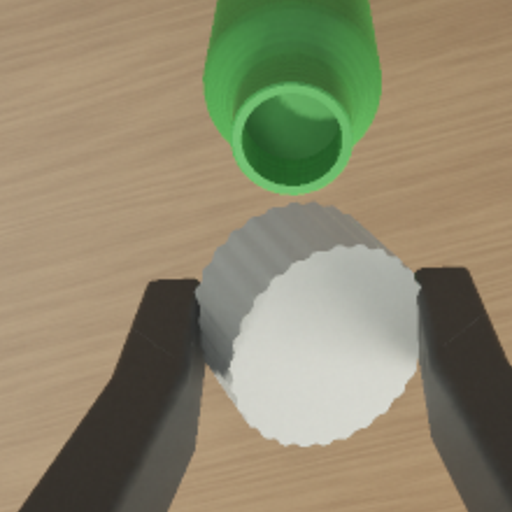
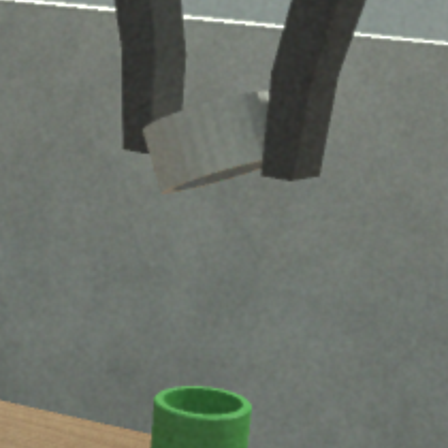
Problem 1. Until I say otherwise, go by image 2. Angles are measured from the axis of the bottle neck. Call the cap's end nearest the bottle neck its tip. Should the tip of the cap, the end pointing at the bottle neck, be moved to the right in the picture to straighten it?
No

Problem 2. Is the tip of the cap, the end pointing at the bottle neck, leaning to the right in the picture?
Yes

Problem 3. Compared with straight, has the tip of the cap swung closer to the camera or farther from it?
closer

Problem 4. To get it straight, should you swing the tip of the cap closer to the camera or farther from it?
farther
